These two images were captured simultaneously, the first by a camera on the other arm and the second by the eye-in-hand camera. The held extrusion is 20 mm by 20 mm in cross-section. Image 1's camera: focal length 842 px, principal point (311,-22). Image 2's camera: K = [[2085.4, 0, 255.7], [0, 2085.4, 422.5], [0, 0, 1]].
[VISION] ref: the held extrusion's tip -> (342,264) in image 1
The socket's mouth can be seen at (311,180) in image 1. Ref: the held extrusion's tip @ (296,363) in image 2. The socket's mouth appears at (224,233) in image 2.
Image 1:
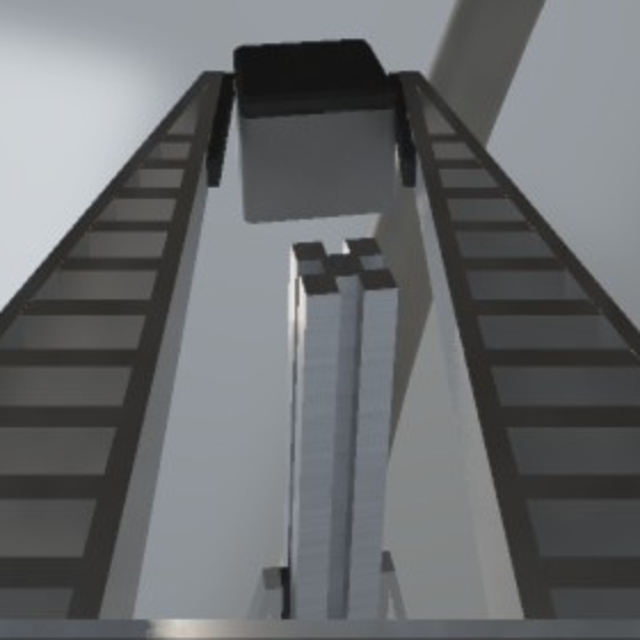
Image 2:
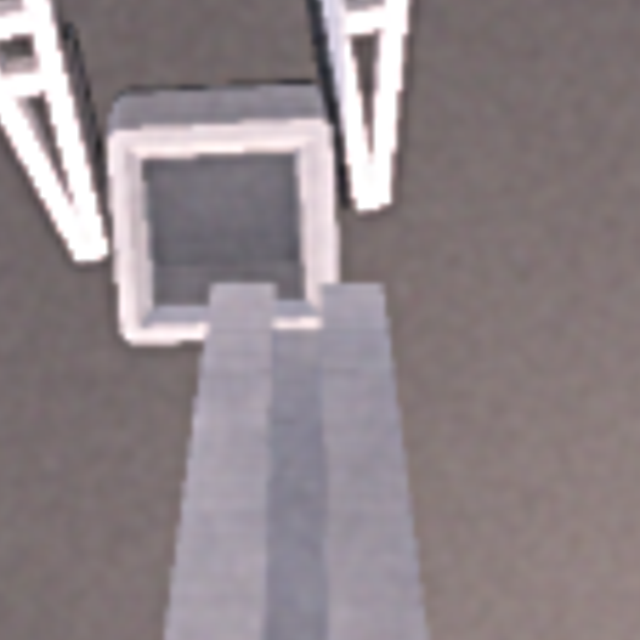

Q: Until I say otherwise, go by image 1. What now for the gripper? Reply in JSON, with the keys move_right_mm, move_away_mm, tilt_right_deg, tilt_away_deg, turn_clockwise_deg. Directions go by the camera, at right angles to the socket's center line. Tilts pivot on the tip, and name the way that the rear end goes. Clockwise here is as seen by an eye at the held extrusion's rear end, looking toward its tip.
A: {"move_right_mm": -6.4, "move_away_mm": -9.9, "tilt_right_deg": 2, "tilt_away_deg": 1, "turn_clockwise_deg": -3}
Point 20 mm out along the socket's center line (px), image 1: (312,266)
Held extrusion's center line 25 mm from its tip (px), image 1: (338,361)
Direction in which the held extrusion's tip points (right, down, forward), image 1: [0.03, -0.97, -0.25]
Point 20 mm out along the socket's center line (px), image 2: (227,280)
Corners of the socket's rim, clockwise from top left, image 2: (140,161), (300,152), (306,303), (151,312)
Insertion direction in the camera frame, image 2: [-0.03, -0.37, 0.93]
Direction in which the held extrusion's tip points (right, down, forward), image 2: [0.02, -0.35, 0.93]
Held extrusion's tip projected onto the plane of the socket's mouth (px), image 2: (287,295)
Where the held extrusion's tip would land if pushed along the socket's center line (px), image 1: (341,156)

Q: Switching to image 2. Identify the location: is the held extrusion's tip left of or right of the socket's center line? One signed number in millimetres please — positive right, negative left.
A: 7.4

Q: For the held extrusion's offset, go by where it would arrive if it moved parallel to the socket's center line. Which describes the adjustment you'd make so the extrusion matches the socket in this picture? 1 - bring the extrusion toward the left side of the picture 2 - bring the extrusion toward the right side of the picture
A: 1
